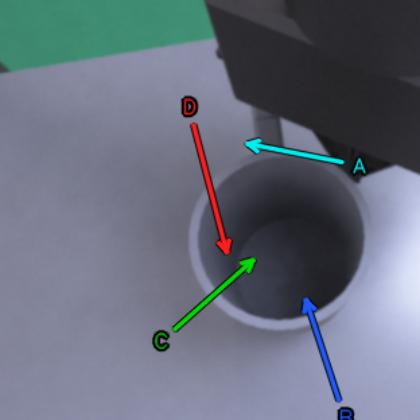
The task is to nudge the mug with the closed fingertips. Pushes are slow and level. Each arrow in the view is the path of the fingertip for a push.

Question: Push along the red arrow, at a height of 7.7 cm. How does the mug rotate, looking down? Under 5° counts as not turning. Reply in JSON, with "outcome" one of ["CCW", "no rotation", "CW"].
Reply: {"outcome": "CCW"}
